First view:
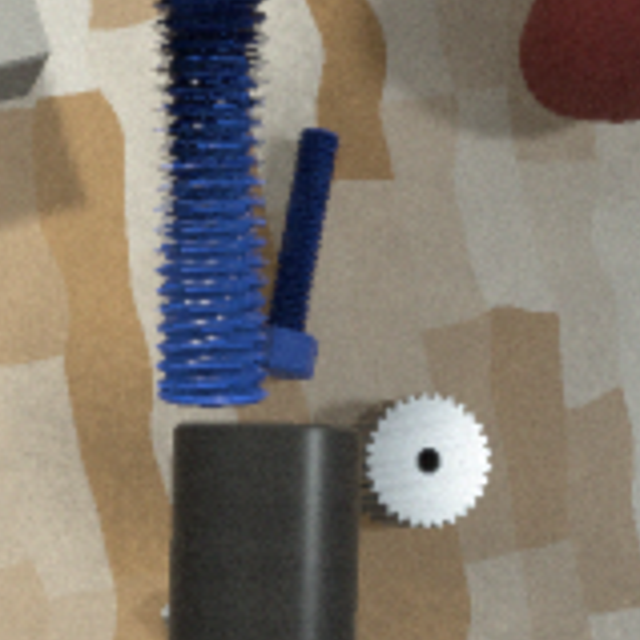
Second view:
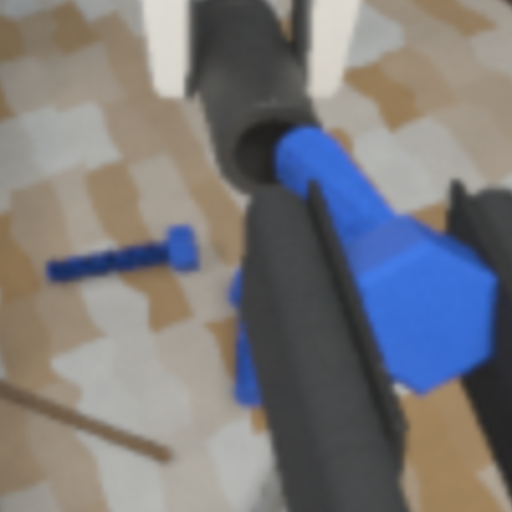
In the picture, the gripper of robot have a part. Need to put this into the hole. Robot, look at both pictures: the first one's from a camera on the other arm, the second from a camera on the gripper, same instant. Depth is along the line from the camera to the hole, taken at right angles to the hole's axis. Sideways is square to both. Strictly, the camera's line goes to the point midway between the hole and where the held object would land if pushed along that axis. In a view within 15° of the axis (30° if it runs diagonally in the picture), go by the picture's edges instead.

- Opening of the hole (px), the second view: x=271, y=152
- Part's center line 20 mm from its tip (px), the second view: x=349, y=216
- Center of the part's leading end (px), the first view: x=212, y=398
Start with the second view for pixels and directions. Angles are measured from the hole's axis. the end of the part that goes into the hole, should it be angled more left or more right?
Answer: right
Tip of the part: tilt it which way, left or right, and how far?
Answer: 5.6° to the right
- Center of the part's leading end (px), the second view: x=307, y=158
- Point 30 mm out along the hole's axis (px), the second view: x=320, y=304
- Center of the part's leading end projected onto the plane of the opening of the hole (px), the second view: x=305, y=150
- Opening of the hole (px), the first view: x=267, y=426
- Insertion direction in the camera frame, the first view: [-0.03, 1.00, 0.06]
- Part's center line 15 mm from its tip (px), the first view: x=211, y=179
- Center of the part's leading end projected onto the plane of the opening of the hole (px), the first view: x=211, y=424
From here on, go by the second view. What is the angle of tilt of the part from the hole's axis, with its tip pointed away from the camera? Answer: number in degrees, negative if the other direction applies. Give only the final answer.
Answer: 11.8
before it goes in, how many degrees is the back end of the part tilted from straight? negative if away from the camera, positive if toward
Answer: +11.8°
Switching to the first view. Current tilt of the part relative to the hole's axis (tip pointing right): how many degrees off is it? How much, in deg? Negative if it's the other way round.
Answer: 1.4
